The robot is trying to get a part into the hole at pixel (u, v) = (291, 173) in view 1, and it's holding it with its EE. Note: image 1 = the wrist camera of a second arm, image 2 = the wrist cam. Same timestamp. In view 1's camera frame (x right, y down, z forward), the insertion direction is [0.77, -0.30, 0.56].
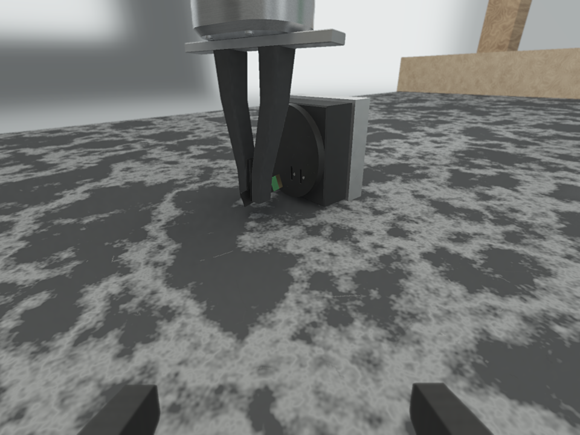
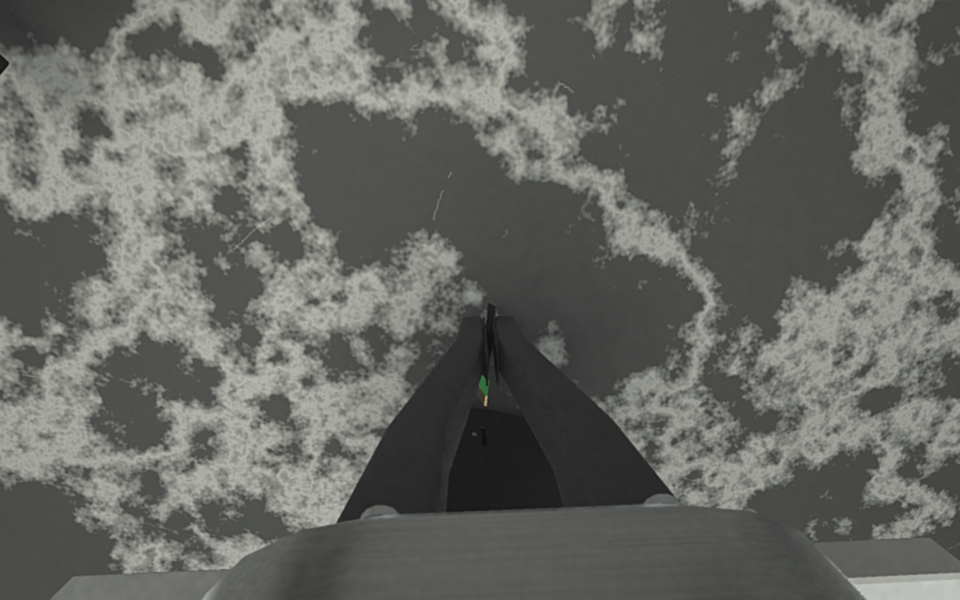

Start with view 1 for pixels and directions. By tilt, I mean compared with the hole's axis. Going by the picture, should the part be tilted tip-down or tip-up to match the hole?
tip-down

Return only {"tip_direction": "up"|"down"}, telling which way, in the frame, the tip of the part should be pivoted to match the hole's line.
{"tip_direction": "down"}

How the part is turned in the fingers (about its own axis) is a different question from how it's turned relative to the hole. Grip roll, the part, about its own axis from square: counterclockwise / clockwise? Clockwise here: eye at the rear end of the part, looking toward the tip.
counterclockwise

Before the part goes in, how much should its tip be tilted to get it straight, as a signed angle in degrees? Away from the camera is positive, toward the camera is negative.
-2°

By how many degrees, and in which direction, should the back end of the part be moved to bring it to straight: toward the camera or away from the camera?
2°, away from the camera

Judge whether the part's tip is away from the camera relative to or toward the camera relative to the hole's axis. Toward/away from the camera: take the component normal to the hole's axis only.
toward

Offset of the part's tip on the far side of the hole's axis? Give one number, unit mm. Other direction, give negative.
-2.6

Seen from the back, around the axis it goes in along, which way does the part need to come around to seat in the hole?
Clockwise

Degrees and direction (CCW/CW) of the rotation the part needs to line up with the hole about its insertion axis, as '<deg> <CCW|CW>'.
11 CW
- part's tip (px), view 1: (280, 180)
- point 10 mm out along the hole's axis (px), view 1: (282, 175)
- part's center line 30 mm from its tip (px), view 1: (251, 195)
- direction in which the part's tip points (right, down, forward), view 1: [0.70, -0.45, 0.55]
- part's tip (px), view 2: (482, 400)
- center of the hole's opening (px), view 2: (483, 436)
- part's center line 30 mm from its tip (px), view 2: (489, 327)
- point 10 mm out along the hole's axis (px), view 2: (488, 414)
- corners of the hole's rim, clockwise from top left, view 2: (481, 427), (485, 428), (486, 445), (482, 444)
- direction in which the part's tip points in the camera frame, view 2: [-0.10, 0.99, 0.08]
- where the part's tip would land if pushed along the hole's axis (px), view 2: (475, 432)
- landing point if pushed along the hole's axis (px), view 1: (294, 176)

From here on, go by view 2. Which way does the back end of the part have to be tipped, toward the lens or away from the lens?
Toward the lens

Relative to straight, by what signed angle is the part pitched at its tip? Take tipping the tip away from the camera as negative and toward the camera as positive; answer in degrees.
+7°
